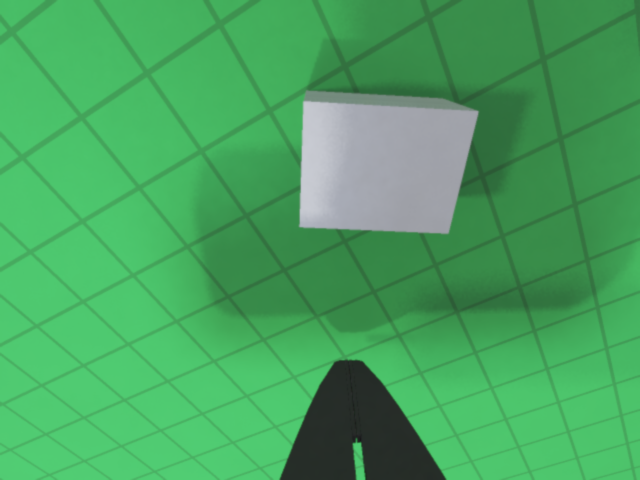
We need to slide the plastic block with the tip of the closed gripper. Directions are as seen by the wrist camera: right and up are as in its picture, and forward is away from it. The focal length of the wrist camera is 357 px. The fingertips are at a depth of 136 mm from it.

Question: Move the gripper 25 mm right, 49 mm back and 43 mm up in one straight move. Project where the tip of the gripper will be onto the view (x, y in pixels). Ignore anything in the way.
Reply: [467, 253]

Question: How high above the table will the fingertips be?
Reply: 37 mm

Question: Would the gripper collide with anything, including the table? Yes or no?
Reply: No

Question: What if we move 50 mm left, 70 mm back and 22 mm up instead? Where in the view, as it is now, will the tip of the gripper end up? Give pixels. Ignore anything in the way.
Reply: [106, 374]

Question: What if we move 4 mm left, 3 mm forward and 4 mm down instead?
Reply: [338, 371]

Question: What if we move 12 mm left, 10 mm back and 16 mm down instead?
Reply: [316, 418]

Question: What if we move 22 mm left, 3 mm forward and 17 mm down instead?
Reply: [290, 405]
